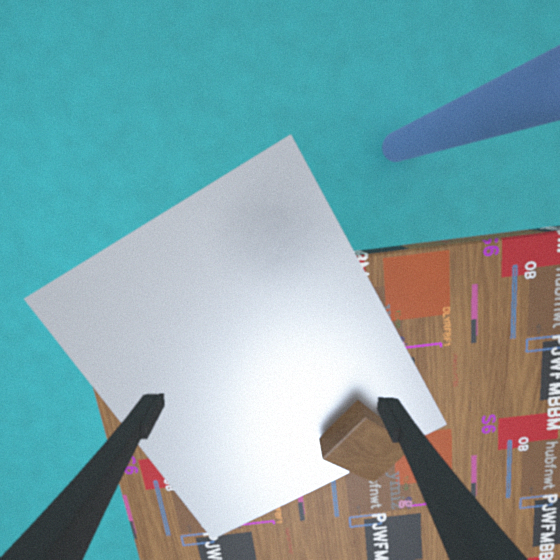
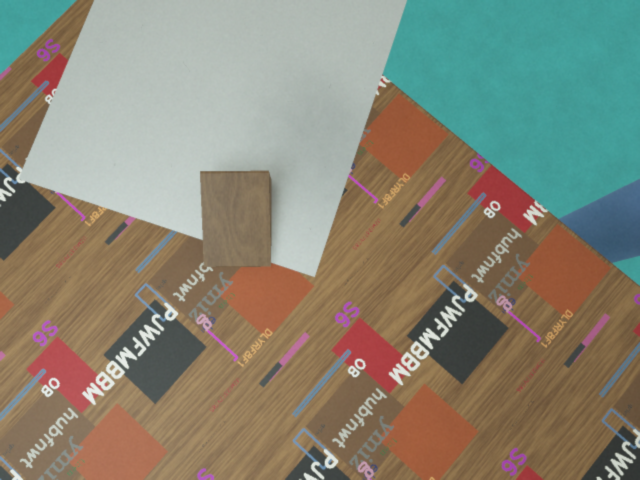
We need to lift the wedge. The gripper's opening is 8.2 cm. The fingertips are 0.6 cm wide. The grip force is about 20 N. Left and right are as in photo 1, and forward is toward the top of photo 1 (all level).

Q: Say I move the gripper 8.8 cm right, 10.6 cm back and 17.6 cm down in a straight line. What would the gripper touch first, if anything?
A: Nothing
